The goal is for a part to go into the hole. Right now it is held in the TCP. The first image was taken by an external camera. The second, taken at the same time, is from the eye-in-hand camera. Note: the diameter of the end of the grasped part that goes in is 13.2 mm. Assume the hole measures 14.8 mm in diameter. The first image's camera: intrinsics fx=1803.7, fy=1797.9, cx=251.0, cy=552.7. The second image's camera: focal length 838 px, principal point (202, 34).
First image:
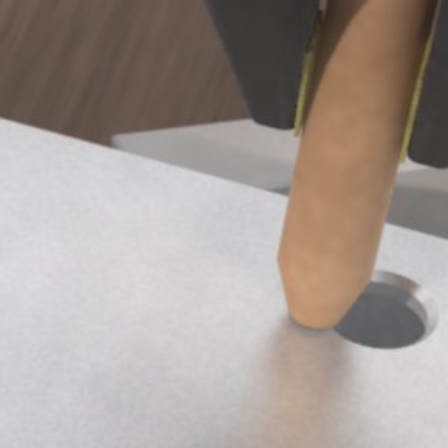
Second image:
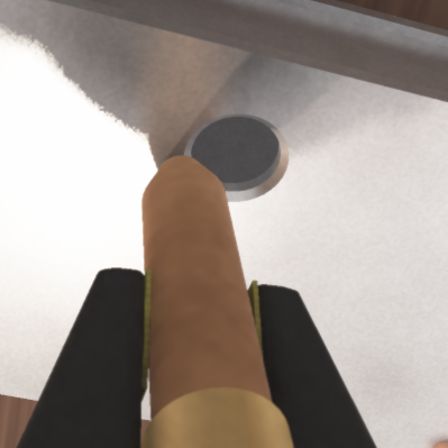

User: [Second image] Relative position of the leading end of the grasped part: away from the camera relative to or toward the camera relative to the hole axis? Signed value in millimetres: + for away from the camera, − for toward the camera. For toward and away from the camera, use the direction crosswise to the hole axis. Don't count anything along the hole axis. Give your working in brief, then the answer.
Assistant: The second image: leading end at (180, 175), hole at (236, 159)
The first image: leading end at (314, 312), hole at (378, 308)
Let g be the gap along the axis, d the offset away from the second image's camera, and s the offset to the right in the second image
s ≈ -9.3 mm
In the second image it looks 1.4 mm out along the axis: 0.57 g + 0.82 d + 0.05 s = 1.4
In the first image it looks -2.2 mm out along the axis: 0.77 g - 0.62 d + 0.15 s = -2.2
Solving: g = 0.5 mm, d = 1.9 mm
=> 1.9

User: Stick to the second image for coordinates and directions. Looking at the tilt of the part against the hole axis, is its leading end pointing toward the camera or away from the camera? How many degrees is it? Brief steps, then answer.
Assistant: If it were straight, the part would be seen about 36° from end-on
It's seen about 31° from end-on
Its tail end leans 36 - 31 = 5° toward the camera, so its leading end points away from the camera
=> Away, 5 degrees

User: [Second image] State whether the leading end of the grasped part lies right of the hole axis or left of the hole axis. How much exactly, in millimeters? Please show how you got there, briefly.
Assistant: Leading end at (180, 175), hole at (236, 159)
Gap along the axis ≈ 0.5 mm
Pushed straight in, it lands at (180, 173)
Its miss has a component of 57.1 px left
Scale that way ≈ 6.14 px/mm
Offset = 57.1 / 6.14 = 9.3 mm
=> Left, 9.3 mm
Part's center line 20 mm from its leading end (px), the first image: (341, 189)
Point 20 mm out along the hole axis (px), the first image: (401, 193)
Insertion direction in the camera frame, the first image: [-0.10, 0.66, 0.74]
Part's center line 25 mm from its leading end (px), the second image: (193, 272)
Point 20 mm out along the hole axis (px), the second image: (247, 241)
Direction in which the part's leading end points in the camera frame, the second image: [-0.09, -0.37, 0.93]
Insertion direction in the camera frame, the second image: [-0.04, -0.44, 0.90]
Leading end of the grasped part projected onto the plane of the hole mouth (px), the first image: (314, 315)

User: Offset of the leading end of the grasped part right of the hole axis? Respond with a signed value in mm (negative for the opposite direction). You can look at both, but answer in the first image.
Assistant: -8.7

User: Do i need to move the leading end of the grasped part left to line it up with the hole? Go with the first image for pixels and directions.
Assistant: No

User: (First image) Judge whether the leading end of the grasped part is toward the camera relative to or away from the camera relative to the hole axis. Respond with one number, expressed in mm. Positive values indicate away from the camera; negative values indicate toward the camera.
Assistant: -3.9

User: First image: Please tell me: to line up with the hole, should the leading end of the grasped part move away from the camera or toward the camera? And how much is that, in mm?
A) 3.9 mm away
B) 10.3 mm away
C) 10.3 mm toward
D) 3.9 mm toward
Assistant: A
